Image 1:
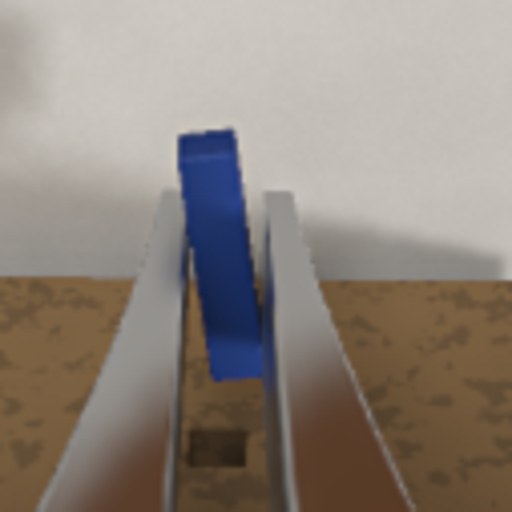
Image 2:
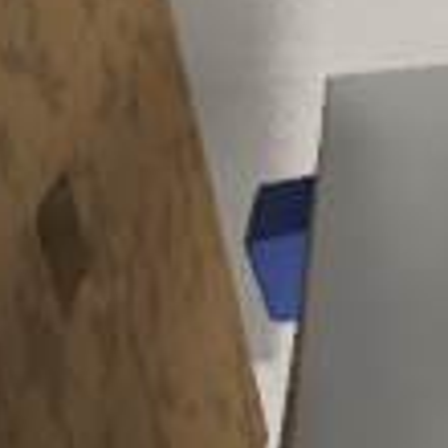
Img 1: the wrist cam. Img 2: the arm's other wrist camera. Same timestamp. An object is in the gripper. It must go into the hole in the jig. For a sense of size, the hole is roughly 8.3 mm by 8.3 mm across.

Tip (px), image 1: [238, 364]
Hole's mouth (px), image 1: [216, 445]
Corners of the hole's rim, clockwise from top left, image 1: [189, 425], [247, 426], [245, 466], [184, 464]
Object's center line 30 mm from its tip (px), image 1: [210, 169]
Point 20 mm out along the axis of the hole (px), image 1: [211, 323]
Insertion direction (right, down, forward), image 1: [0.05, 0.91, 0.41]
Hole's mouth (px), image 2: [68, 241]
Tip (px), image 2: [262, 254]
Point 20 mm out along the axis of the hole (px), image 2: [351, 205]
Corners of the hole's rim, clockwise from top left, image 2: [68, 161], [96, 260], [67, 326], [36, 219]
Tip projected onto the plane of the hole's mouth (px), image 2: [83, 276]
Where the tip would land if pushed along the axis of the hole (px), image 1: [241, 442]

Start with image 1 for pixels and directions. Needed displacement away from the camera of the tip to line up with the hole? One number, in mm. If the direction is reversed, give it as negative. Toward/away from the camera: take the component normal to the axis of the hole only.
-0.6

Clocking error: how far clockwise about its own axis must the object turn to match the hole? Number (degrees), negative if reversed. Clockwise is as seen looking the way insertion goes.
3

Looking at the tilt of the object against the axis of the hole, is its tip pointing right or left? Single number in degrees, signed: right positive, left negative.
5

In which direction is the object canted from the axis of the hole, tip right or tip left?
Right

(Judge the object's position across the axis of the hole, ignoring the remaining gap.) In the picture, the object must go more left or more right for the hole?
More left
